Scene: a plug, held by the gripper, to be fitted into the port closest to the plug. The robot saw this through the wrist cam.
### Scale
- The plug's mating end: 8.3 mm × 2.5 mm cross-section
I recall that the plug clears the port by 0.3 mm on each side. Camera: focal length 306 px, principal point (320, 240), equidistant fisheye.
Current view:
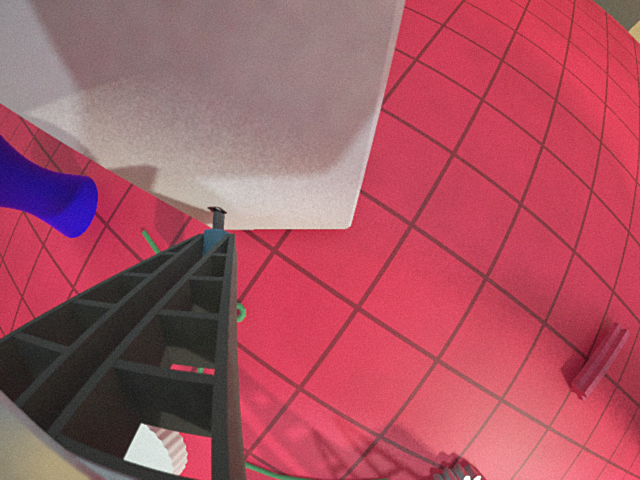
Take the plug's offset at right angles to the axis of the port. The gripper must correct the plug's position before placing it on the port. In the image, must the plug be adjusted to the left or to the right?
To the left
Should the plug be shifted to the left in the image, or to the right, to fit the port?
It should be shifted to the left.
